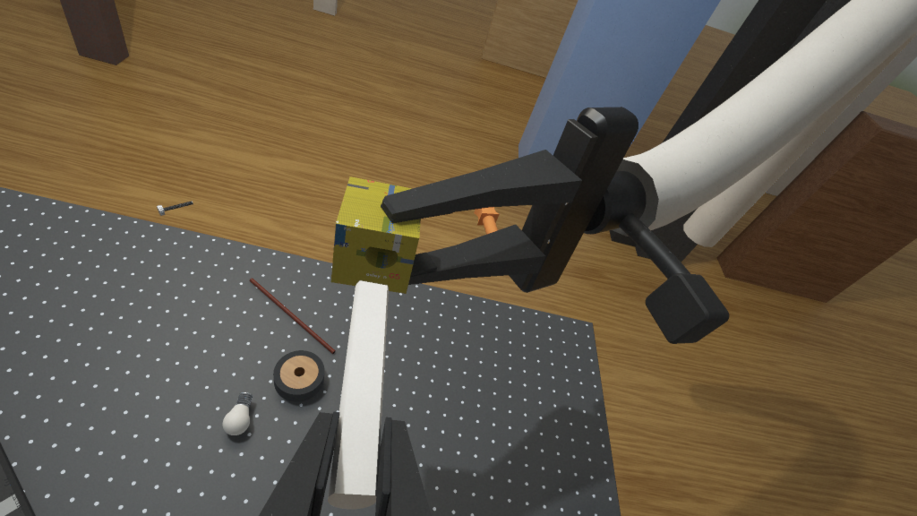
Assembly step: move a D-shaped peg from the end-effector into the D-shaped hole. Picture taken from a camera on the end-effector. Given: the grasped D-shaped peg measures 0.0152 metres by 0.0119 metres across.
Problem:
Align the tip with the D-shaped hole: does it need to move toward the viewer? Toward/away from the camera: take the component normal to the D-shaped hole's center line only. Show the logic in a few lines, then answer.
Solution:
Tip at (371, 289), D-shaped hole at (381, 256)
Gap along the axis ≈ 30.3 mm
Pushed straight in, it lands at (379, 247)
Its miss has a component of 8.6 px toward the viewer
Scale that way ≈ 1.46 px/mm
Offset = 8.6 / 1.46 = 5.9 mm
Answer: no
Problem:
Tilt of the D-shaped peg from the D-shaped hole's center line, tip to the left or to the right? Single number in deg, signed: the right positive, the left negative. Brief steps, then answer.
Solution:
Tip at (371, 289)
50 mm back along its center line: (363, 384)
If it were straight, that would be at (355, 383)
The difference has a component of 7.6 px to the right
At about 2.68 px/mm, that's 7.6 / 2.68 = 2.8 mm
Its rear end leans asin(2.8 / 50) = 3° that way, so its tip points to the left
Answer: -3
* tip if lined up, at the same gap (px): (374, 298)
